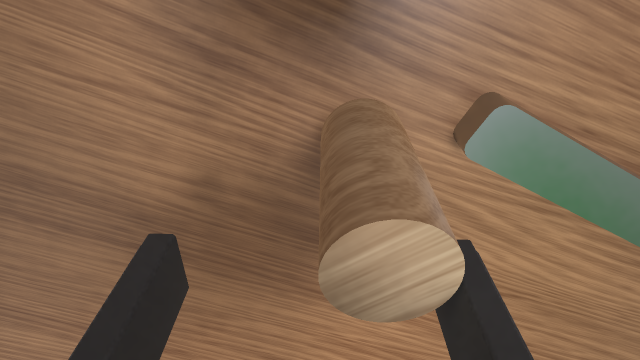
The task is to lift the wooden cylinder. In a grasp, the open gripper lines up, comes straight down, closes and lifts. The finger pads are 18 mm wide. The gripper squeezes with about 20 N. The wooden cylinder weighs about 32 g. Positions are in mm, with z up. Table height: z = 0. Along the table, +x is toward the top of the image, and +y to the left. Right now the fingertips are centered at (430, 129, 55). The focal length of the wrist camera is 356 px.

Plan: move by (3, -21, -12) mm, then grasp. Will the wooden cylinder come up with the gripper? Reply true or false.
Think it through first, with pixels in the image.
Open fingertips: (266, 226) and (498, 230)
Their height above the table: 43 mm
Way in: clear.
The fingers overlap it by 27 mm from their tips.
Width at the pads: 30 mm
Once gripped, the pads press on it head-on.
Weight: about 32 g
Center of mass: (372, 188), 9 mm horizontally from the middle of where it's gripped
The pads can hold that.
Answer: true
